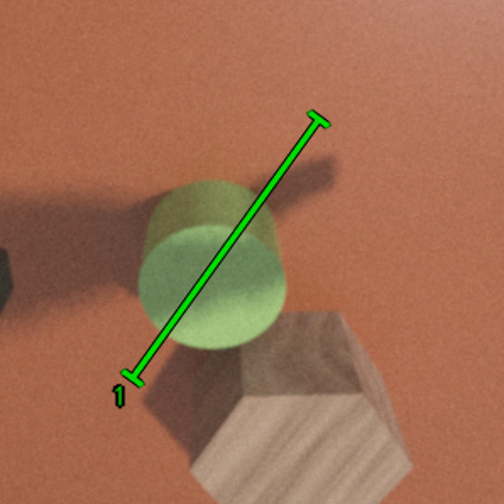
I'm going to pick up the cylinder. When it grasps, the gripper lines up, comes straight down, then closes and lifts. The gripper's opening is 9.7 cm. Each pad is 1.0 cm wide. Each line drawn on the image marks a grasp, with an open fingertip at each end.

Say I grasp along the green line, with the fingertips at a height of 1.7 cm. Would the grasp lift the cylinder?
Yes
